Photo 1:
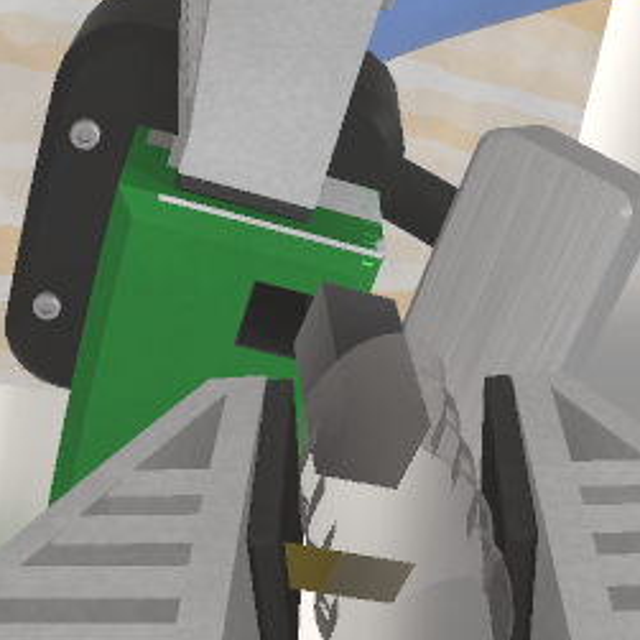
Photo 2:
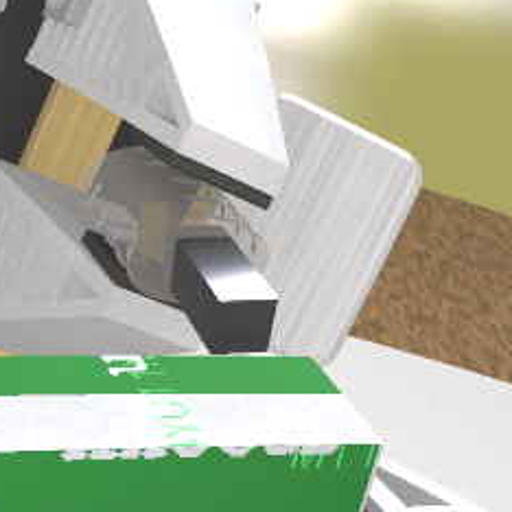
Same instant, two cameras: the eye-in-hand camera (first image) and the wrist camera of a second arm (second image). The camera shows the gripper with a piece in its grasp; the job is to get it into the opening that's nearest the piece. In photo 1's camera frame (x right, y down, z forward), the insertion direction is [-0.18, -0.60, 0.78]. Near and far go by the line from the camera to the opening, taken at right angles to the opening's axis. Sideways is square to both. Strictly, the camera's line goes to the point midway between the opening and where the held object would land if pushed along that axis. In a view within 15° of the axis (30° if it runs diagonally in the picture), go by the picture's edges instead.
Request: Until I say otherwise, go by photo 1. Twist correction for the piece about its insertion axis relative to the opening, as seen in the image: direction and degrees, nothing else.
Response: counterclockwise 4°
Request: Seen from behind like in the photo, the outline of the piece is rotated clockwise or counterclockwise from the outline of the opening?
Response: clockwise
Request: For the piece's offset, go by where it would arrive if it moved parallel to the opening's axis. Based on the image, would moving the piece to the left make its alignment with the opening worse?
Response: No
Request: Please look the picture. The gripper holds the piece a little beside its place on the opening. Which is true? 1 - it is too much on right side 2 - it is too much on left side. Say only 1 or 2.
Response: 1
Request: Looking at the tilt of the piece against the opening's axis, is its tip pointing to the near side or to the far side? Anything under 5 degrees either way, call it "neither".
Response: neither
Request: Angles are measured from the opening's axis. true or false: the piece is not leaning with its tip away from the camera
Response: true
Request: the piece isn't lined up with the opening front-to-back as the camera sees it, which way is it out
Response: forward, toward the camera
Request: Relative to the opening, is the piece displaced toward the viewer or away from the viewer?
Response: Toward the viewer
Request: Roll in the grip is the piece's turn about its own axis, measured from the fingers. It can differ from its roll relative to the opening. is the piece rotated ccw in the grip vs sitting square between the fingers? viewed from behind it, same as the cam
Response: no
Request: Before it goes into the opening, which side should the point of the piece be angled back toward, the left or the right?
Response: It should be angled back toward the right.
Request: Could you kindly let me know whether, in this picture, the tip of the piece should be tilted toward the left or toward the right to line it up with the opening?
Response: The tip should be tilted toward the right.
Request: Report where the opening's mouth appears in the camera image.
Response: [281, 322]
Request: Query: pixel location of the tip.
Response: [343, 319]
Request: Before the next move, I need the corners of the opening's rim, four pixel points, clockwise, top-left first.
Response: [256, 282], [328, 300], [306, 361], [236, 343]
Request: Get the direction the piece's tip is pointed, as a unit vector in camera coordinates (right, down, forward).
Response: [-0.26, -0.65, 0.72]
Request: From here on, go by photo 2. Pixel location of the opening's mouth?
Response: [193, 421]
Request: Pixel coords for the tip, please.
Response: [245, 327]
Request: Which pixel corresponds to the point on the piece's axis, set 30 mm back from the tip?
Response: [160, 208]
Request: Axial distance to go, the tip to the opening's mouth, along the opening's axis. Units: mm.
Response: 14.8 mm
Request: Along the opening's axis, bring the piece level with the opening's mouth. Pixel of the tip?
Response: [299, 394]
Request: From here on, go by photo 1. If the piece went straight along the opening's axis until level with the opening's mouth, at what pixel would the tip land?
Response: [339, 242]
